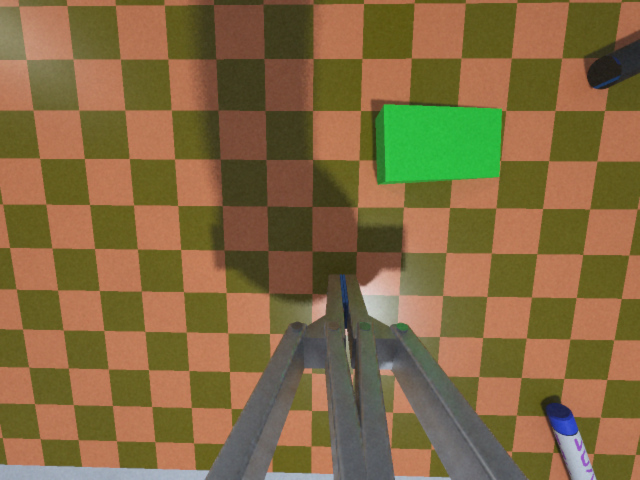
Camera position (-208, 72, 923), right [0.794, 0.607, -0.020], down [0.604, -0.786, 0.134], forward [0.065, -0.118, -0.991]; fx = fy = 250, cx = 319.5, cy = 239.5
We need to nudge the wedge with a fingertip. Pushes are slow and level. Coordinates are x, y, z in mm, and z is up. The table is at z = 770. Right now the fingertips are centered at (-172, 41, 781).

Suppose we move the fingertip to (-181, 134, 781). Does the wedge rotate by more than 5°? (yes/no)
no

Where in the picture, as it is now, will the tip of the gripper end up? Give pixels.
(435, 146)

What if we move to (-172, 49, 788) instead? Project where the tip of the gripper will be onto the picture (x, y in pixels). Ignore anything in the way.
(351, 279)
